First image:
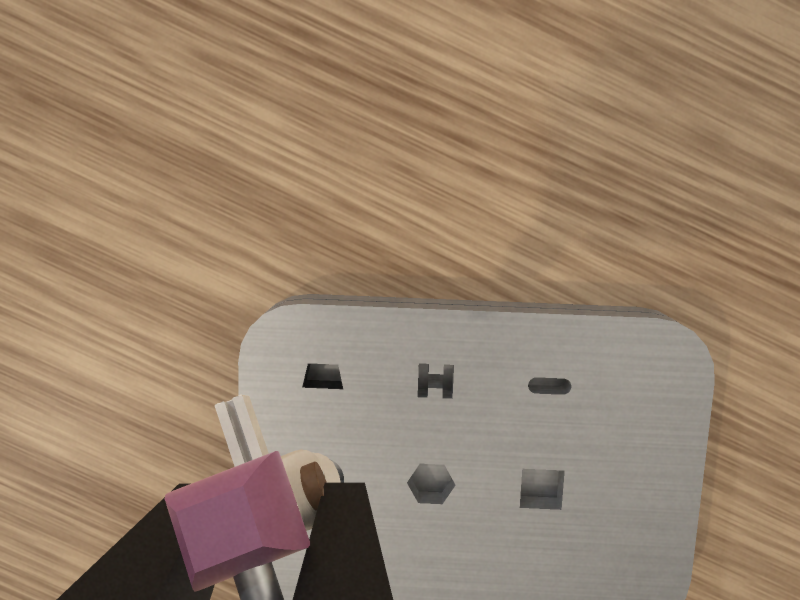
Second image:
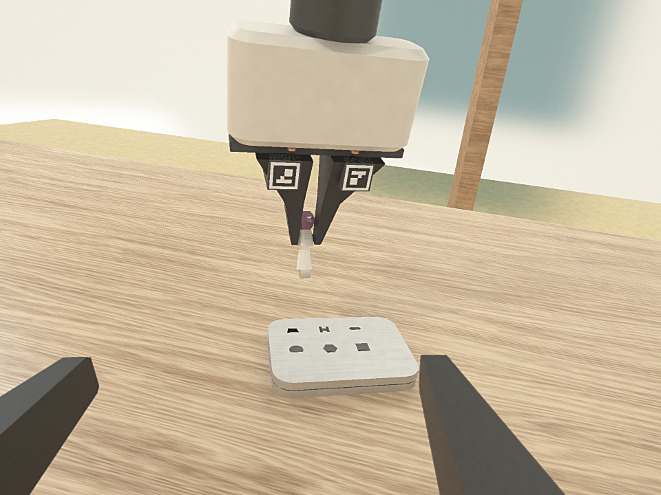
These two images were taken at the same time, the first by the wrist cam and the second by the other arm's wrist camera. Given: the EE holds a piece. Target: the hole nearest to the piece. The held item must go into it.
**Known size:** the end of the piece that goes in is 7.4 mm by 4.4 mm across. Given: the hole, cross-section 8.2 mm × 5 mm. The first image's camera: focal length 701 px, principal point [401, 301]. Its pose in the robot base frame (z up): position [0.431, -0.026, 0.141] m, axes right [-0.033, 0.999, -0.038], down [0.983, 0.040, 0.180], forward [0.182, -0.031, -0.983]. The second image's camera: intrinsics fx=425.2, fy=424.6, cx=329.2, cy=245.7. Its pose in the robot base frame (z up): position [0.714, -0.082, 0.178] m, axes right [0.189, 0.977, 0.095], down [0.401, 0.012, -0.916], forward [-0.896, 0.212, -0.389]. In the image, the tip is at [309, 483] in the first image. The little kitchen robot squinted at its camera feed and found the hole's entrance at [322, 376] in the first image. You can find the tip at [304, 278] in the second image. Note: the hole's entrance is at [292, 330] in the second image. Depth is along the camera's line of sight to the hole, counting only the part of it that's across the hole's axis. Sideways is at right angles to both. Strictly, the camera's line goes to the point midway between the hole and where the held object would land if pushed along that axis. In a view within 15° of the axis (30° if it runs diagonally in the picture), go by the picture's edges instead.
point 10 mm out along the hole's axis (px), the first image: [314, 391]
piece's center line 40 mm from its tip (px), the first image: [229, 523]
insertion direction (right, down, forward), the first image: [0.04, -0.18, 0.98]
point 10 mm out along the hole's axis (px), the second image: [293, 317]
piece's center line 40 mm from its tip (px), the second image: [304, 215]
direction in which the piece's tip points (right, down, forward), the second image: [-0.01, 1.00, 0.06]
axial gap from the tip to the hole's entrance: 42 mm
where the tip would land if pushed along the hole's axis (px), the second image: [299, 332]
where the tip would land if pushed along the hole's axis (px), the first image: [345, 390]

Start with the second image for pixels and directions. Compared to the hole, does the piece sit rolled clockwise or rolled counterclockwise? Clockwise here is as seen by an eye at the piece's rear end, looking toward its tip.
counterclockwise

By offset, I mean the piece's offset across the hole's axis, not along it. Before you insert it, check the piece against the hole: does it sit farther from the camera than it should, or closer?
Closer

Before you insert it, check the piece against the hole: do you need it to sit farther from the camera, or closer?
Farther

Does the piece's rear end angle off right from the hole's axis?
no

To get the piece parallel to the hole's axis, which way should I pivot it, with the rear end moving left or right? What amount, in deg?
right, 4°

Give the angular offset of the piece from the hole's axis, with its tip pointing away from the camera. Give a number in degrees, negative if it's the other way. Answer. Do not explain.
-20

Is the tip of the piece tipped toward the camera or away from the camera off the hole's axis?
toward

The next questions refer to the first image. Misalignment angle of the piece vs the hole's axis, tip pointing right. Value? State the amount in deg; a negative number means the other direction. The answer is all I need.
8

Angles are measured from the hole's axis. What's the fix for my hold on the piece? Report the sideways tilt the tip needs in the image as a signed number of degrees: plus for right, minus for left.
-8°

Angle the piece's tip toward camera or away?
toward

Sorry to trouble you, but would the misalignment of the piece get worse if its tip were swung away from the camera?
Yes
